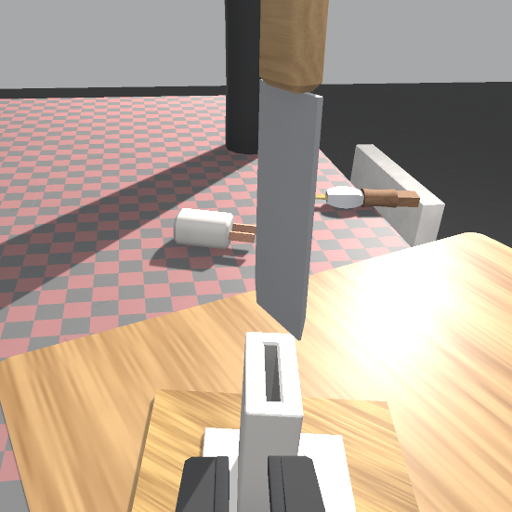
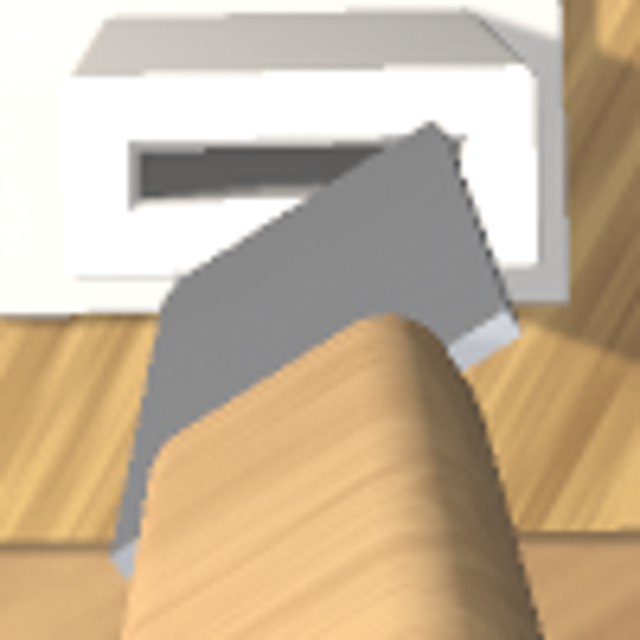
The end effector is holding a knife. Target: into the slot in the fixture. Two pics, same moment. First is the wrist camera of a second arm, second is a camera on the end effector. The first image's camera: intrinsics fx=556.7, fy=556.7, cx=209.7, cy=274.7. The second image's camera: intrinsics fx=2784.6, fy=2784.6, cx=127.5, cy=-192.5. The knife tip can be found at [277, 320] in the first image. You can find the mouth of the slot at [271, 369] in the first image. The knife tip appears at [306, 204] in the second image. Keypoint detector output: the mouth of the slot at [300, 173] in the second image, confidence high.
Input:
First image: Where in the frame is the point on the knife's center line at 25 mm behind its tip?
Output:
[281, 244]
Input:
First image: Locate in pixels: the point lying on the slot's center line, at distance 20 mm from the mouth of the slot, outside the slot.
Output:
[277, 317]
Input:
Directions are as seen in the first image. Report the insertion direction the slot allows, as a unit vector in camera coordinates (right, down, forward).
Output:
[-0.02, 0.86, 0.52]
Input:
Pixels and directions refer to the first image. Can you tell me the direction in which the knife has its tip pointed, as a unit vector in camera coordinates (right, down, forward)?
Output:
[0.02, 0.86, 0.50]
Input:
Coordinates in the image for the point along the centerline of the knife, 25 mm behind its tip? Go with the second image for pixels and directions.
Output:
[308, 274]
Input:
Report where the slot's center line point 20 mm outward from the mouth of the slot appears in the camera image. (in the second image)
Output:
[306, 210]
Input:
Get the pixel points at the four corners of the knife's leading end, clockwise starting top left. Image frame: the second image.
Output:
[180, 277], [427, 121], [433, 130], [185, 285]
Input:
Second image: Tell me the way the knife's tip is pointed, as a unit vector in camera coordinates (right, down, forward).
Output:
[0.06, -0.04, 1.00]
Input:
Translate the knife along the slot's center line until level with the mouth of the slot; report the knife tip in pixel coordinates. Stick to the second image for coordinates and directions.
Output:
[300, 170]
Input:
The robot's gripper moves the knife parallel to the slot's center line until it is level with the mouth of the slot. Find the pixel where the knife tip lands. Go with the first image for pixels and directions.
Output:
[272, 369]
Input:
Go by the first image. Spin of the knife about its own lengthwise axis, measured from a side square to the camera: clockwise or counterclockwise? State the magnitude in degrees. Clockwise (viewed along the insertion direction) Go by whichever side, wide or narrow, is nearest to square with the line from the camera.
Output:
35° counterclockwise
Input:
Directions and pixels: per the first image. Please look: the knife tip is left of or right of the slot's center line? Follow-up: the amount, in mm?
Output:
0.3 mm right
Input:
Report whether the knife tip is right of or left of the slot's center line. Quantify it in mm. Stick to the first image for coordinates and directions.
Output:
0.3 mm right
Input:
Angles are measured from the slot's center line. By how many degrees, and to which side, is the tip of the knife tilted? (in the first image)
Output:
2° to the right
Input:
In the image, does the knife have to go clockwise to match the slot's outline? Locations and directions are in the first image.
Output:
Yes.
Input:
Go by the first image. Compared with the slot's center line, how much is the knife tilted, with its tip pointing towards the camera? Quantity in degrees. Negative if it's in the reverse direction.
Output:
1
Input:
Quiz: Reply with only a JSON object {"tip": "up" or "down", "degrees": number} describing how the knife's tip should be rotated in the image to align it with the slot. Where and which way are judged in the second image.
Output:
{"tip": "down", "degrees": 2}
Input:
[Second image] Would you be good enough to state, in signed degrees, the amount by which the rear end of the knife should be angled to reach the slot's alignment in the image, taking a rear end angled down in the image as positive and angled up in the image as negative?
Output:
-2°
